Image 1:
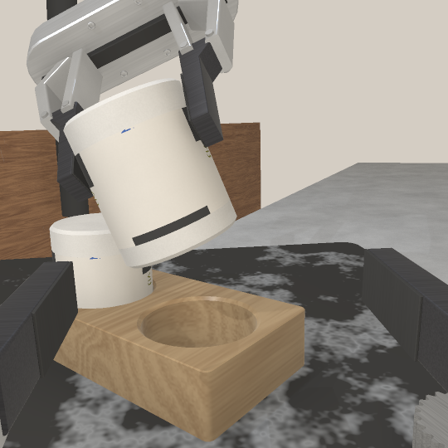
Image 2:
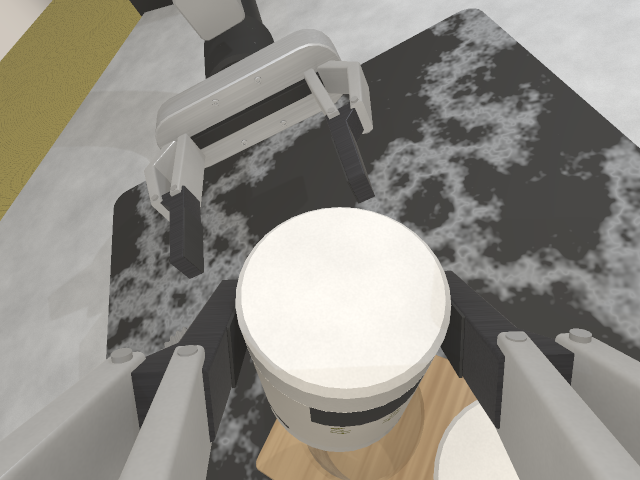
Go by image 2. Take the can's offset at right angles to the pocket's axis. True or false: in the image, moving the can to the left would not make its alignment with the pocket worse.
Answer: True
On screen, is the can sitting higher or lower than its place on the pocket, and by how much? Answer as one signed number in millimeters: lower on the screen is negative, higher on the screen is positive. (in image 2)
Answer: +6.0 mm
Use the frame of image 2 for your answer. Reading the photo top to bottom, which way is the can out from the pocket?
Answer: Toward the top
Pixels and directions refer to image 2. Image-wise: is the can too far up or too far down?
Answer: Too far up
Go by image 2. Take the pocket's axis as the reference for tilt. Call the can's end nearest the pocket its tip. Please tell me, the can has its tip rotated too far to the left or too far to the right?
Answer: Too far to the left.
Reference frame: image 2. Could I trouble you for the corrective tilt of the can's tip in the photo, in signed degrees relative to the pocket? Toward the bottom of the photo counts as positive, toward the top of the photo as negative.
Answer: -2°
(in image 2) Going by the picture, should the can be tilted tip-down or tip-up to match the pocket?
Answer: tip-up
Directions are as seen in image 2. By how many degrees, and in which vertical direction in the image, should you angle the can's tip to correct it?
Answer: 2° up
